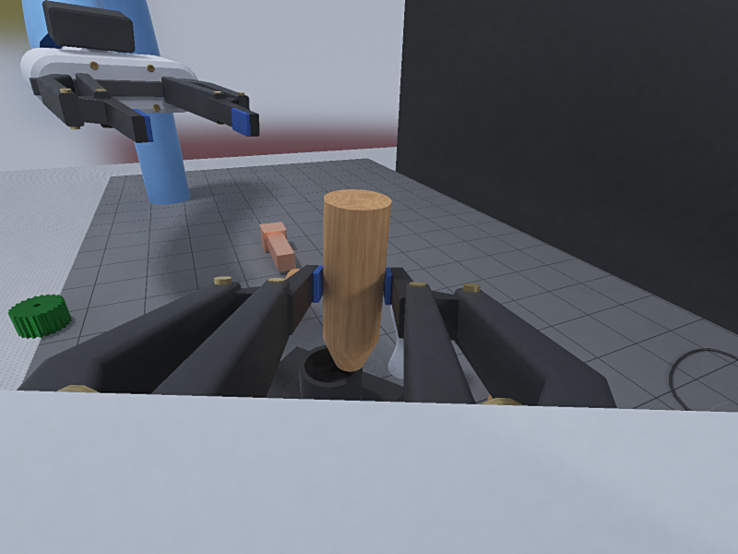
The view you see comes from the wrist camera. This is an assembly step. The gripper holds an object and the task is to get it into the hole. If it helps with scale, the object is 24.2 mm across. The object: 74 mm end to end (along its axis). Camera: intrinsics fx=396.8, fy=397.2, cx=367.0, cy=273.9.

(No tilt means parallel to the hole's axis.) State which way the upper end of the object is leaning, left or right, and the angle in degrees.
Right, 2 degrees

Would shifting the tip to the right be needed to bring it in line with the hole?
No

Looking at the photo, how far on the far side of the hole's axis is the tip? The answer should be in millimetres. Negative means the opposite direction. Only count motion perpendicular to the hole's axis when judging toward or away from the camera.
-7.2

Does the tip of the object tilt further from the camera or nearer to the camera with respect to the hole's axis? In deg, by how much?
0 degrees
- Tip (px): (349, 361)
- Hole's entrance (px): (330, 364)
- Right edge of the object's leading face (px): (364, 361)
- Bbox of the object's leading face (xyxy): [335, 352, 364, 371]
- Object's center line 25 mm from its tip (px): (352, 314)
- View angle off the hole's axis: 49 degrees

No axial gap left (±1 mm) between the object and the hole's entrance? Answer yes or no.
No
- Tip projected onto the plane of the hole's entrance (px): (349, 374)
